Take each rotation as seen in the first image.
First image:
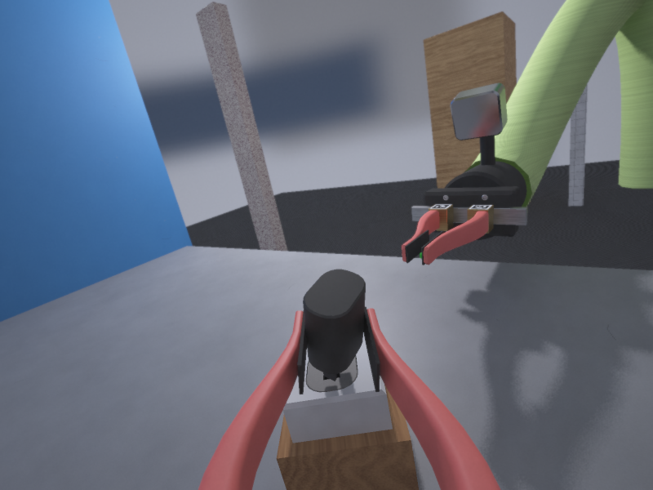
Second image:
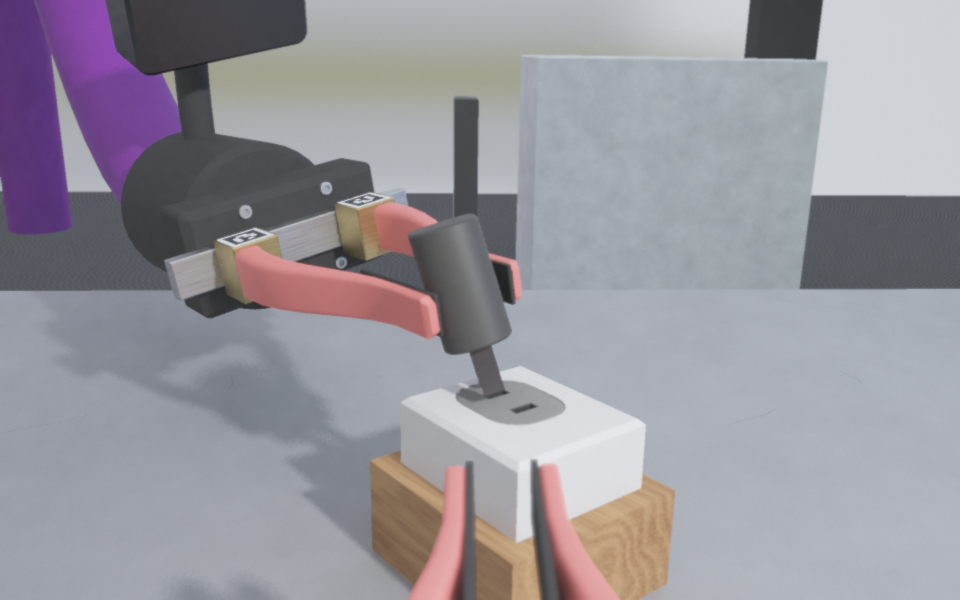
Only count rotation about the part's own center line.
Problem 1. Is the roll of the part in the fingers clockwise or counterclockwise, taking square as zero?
clockwise

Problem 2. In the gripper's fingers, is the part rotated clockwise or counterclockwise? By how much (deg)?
clockwise, 31 degrees
